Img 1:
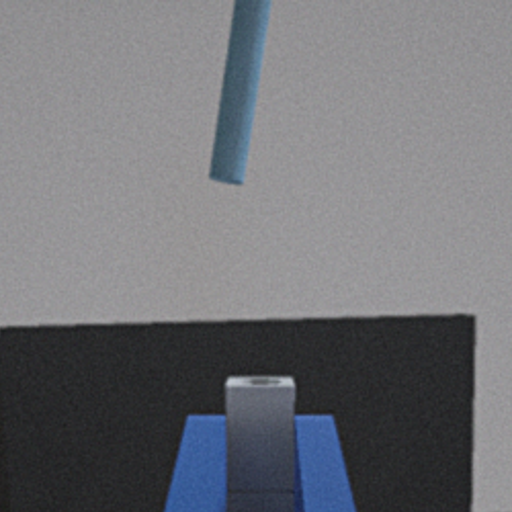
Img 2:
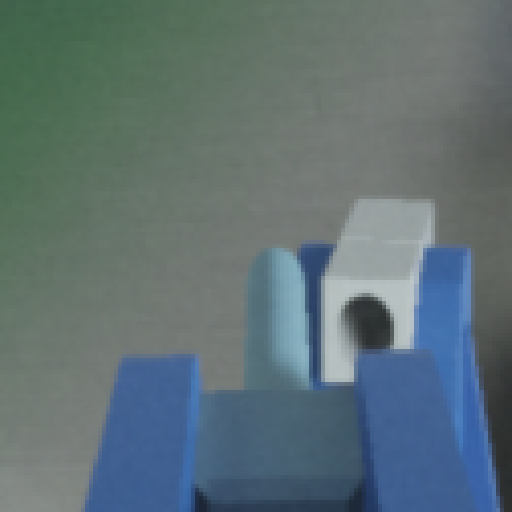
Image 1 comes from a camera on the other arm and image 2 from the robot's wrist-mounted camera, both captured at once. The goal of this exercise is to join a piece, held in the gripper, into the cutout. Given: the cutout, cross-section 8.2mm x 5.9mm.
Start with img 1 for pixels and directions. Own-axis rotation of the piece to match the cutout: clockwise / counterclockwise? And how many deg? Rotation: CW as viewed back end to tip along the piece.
0 degrees
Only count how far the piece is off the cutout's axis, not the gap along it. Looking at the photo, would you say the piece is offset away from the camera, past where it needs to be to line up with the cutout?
Yes
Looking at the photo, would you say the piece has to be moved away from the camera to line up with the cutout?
No
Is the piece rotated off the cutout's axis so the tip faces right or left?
Left
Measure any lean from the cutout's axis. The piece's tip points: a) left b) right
a
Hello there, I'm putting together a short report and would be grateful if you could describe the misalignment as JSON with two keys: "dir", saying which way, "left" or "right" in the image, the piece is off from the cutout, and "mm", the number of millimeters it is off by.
{"dir": "left", "mm": 4.5}
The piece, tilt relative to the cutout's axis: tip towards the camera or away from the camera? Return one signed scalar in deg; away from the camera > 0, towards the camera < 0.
0
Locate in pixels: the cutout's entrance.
(260, 381)
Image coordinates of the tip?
(226, 180)
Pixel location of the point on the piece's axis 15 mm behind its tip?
(243, 67)
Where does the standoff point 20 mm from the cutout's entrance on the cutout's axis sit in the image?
(260, 225)
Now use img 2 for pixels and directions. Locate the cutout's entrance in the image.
(365, 332)
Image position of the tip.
(275, 288)
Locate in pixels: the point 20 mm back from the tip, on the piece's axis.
(276, 370)
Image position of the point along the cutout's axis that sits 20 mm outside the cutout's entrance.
(340, 405)
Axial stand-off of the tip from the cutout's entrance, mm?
26.9 mm
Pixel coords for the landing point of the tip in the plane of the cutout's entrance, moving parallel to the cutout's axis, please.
(317, 202)
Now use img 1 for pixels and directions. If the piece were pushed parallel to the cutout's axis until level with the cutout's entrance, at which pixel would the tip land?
(227, 373)
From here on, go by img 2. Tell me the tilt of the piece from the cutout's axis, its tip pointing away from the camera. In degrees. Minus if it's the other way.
4
